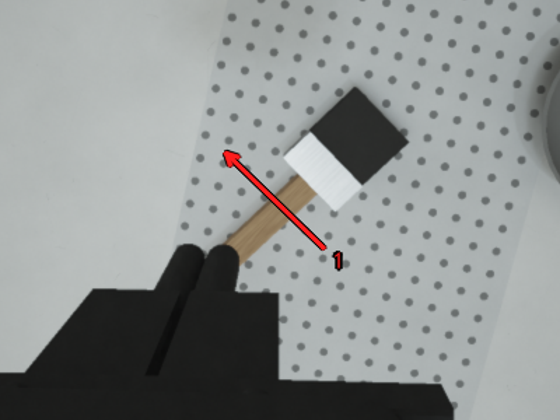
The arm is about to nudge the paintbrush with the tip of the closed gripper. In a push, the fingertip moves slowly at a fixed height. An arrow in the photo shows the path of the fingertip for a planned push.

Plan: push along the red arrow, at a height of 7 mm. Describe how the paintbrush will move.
It slides, and turns clockwise by about 45° (seen from above).
